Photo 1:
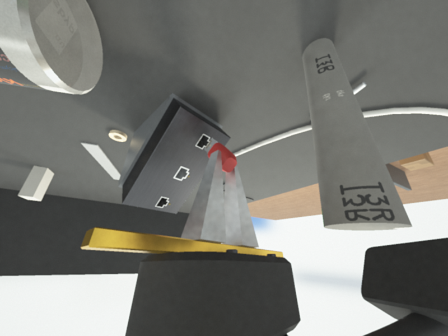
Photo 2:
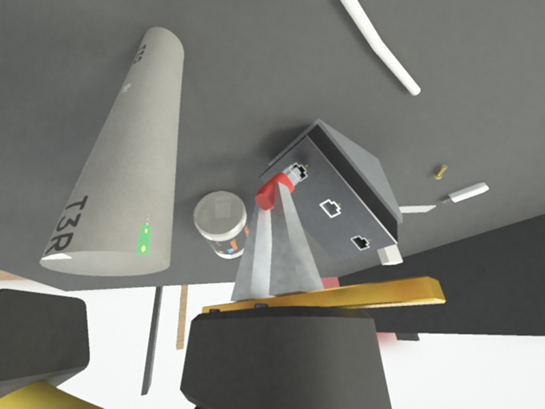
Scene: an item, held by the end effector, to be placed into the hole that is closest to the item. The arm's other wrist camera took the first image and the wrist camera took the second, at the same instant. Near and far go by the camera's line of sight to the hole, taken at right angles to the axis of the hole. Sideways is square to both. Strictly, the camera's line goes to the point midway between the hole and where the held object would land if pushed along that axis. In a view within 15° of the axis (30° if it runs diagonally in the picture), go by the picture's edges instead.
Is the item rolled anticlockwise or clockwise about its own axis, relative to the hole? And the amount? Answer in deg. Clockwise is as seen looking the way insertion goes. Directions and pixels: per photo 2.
4° clockwise
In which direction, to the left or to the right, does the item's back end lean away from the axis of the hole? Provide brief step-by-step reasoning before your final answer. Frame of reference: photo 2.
Tip at (293, 173)
30 mm back along its center line: (271, 194)
If it were straight, that would be at (275, 195)
The difference has a component of 4.3 px to the left
At about 1.69 px/mm, that's 4.3 / 1.69 = 2.5 mm
Its back end leans asin(2.5 / 30) = 5° that way, so its tip points to the right
So: left
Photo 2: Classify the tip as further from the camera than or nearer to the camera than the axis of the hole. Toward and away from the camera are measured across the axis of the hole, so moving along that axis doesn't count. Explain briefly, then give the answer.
Photo 2: tip at (293, 173), hole at (298, 172)
Photo 1: tip at (210, 145), hole at (202, 141)
Let g be the gap along the axis, d the offset away from photo 2's camera, and s the offset to the right in photo 2
s ≈ -2.2 mm
In photo 2 it looks 2.6 mm out along the axis: 0.54 g + 0.84 d + 0.01 s = 2.6
In photo 1 it looks 6.3 mm out along the axis: 0.53 g - 0.7 d + 0.48 s = 6.3
Solving: g = 9.7 mm, d = -3.1 mm
So: nearer
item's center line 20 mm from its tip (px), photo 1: (219, 154)
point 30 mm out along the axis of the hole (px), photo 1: (215, 158)
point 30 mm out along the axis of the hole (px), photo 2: (282, 192)
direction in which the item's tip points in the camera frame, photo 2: [0.51, -0.52, 0.69]
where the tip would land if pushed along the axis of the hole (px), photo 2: (298, 167)
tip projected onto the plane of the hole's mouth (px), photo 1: (206, 140)
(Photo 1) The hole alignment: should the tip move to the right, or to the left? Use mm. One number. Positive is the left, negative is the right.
3.5
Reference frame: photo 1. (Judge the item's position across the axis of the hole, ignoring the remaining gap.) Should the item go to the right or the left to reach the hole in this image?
The left
